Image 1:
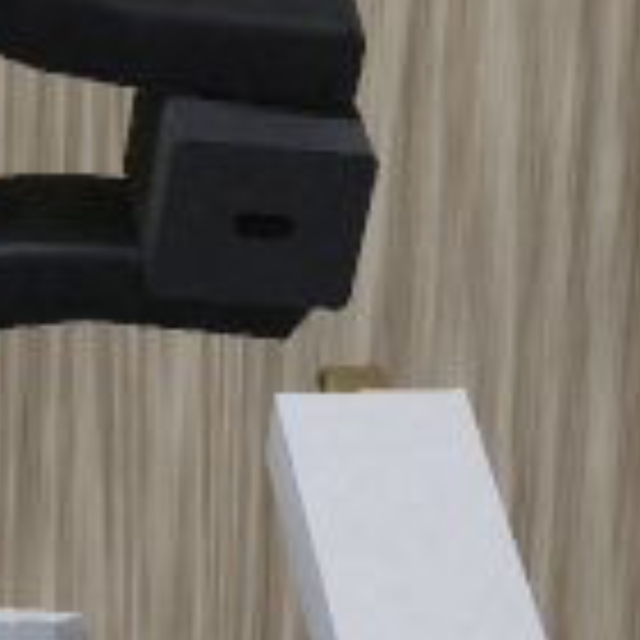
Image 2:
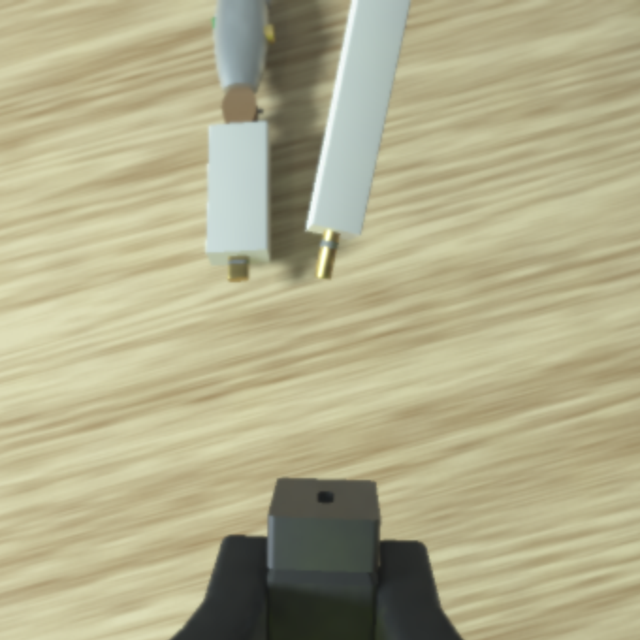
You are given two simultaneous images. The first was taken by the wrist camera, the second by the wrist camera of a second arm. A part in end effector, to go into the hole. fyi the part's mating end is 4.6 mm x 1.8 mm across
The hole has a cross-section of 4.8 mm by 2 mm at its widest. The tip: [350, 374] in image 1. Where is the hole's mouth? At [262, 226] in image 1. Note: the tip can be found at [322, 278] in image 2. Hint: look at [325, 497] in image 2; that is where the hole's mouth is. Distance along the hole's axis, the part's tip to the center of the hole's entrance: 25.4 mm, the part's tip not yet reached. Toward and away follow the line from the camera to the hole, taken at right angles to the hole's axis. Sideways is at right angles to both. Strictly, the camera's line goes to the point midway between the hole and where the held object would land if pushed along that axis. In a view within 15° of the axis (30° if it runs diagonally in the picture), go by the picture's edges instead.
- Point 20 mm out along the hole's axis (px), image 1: [299, 350]
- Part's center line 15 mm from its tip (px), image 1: [392, 521]
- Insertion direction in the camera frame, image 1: [-0.02, -0.60, 0.80]
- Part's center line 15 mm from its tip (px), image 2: [350, 143]
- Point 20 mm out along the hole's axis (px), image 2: [330, 328]
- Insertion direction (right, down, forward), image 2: [-0.02, 0.97, 0.25]
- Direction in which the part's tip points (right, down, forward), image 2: [-0.20, 0.96, 0.19]
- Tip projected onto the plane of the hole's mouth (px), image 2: [316, 490]
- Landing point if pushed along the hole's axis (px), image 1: [299, 215]
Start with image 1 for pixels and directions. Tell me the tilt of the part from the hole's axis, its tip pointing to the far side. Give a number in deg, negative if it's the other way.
-11
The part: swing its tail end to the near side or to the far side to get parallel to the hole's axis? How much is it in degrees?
11° to the near side
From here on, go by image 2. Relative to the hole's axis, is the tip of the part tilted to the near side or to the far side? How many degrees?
4° to the near side
